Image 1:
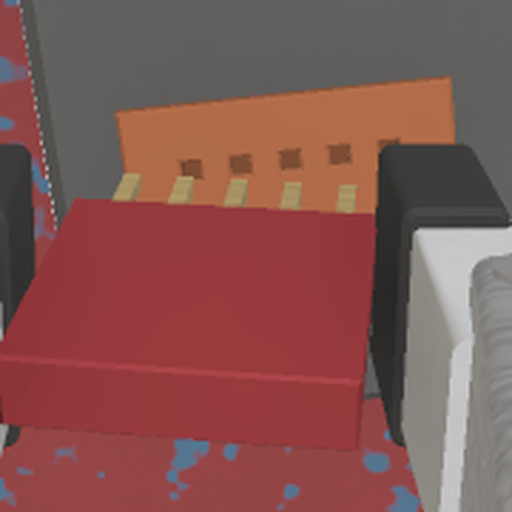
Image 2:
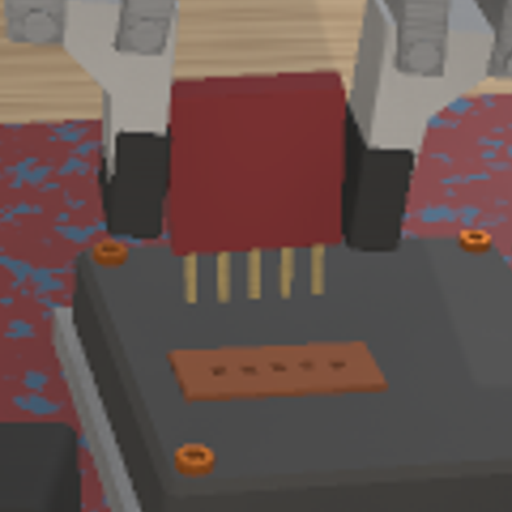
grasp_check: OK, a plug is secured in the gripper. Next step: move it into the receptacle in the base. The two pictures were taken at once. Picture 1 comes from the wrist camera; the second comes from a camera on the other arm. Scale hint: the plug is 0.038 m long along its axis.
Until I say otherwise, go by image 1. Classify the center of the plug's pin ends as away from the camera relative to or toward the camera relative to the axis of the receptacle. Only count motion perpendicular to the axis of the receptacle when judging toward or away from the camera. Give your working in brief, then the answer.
Image 1: leading end at [239, 186], receptacle at [289, 161]
Image 2: leading end at [254, 295], receptacle at [278, 367]
Let g be the gap along the axis, d the offset away from image 1's camera, and s the offset to the right in image 1
s ≈ -5.0 mm
In image 1 it looks 2.1 mm out along the axis: 0.33 g + 0.94 d + 0.05 s = 2.1
In image 2 it looks 10.9 mm out along the axis: 0.86 g - 0.5 d + 0.12 s = 10.9
Solving: g = 12.3 mm, d = -1.8 mm
Answer: toward
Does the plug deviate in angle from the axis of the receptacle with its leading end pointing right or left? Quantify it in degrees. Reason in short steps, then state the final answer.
Leading end at [239, 186]
30 mm back along its center line: [191, 349]
If it were straight, that would be at [235, 324]
The difference has a component of 44.2 px left
At about 13.25 px/mm, that's 44.2 / 13.25 = 3.3 mm
Its tail end leans asin(3.3 / 30) = 6° that way, so its leading end points right
Answer: right, 6°
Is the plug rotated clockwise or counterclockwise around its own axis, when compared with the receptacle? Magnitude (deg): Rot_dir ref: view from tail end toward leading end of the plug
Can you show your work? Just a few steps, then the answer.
Across its leading end, its midline runs from [124, 180] to [356, 192]
Matched to the receptacle, that would run from [126, 193] to [355, 179]
So it's rolled about 7° clockwise
Answer: clockwise, 7°
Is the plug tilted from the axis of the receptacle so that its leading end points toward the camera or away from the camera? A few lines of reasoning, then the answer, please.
Leading end at [239, 186]
30 mm back along its center line: [191, 349]
If it were straight, that would be at [235, 324]
The difference has a component of 26.0 px away from the camera
At about 11.92 px/mm, that's 26.0 / 11.92 = 2.2 mm
Its tail end leans asin(2.2 / 30) = 4° that way, so its leading end points toward the camera
Answer: toward
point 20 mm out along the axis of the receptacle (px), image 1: [294, 234]
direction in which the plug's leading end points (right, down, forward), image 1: [0.14, -0.43, 0.89]
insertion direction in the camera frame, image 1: [0.03, -0.36, 0.93]
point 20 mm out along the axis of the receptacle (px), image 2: [291, 259]
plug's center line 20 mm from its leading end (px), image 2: [254, 188]
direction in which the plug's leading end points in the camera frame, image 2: [-0.02, 0.76, 0.65]
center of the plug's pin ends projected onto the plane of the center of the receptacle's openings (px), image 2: [246, 361]
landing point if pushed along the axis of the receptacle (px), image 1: [240, 144]
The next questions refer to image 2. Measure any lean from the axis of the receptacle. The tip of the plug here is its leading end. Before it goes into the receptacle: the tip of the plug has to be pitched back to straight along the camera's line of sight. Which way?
Toward the lens
